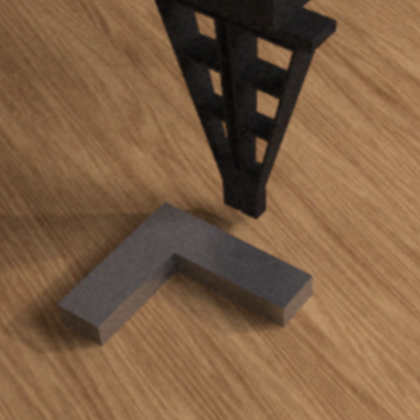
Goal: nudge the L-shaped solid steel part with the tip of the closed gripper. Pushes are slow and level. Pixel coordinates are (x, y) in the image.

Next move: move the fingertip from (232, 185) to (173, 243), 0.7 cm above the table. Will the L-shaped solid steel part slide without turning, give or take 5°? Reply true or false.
false
